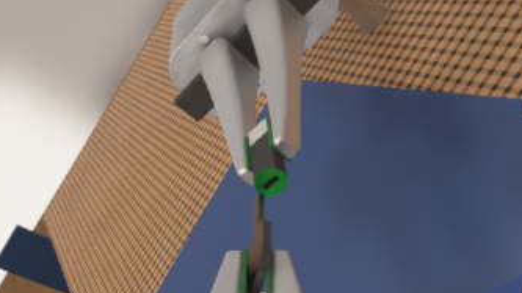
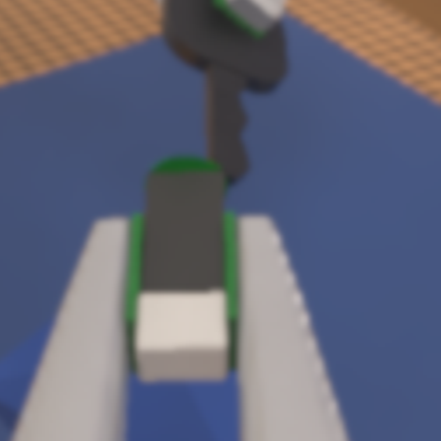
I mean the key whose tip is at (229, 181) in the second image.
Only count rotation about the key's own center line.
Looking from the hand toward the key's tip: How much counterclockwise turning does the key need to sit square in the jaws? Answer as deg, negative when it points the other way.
17

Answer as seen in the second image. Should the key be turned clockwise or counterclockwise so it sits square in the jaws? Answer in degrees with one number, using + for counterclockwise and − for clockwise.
-17

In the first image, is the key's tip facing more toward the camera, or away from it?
away

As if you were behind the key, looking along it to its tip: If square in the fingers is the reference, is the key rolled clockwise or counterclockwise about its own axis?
clockwise

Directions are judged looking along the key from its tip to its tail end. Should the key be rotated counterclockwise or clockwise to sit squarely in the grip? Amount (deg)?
clockwise, 17°

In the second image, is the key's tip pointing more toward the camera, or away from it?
toward
